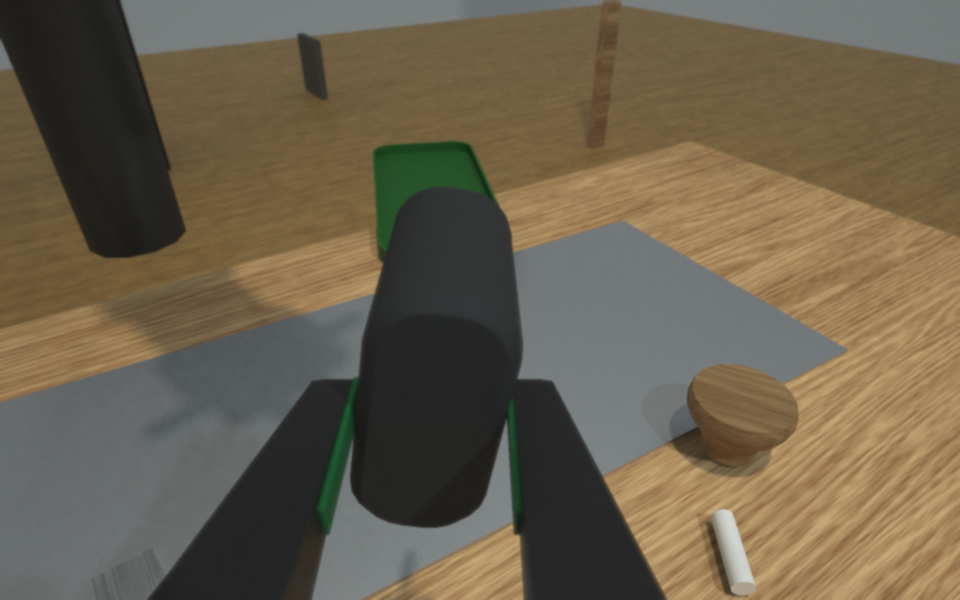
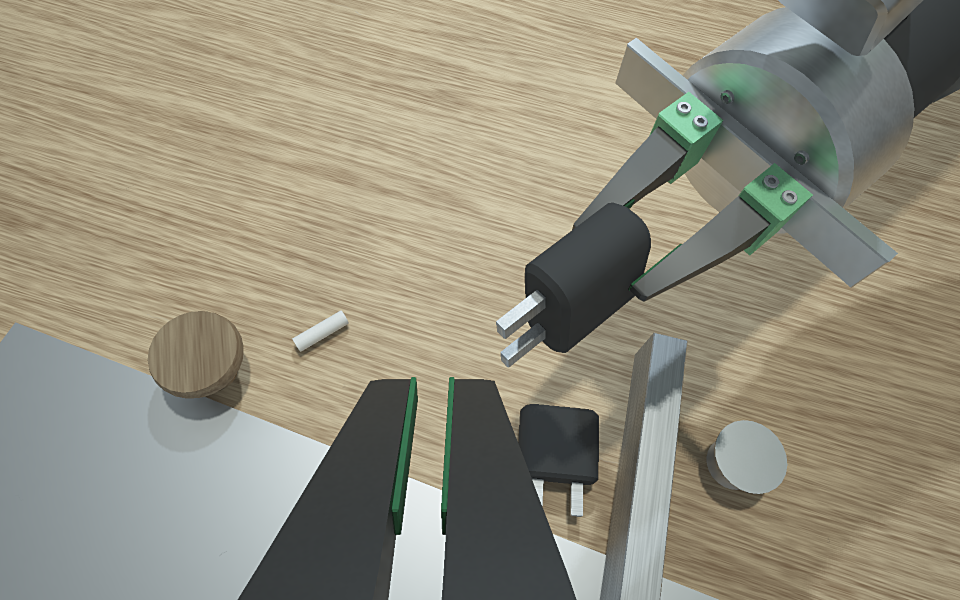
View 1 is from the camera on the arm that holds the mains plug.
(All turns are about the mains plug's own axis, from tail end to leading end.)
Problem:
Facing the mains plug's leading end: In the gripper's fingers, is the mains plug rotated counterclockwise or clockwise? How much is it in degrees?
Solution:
10 deg counterclockwise
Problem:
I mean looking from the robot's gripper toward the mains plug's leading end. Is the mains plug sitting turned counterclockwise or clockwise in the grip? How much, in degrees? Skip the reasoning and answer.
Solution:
10 deg clockwise
